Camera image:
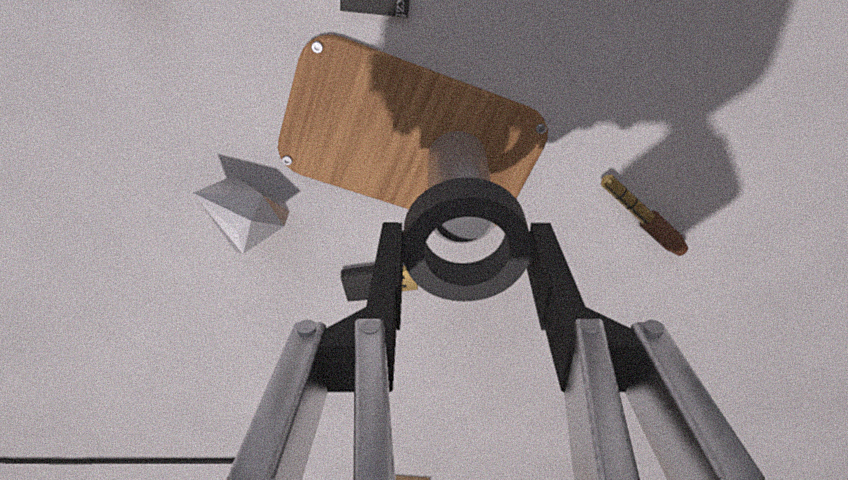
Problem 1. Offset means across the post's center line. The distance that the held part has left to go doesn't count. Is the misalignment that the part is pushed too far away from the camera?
No
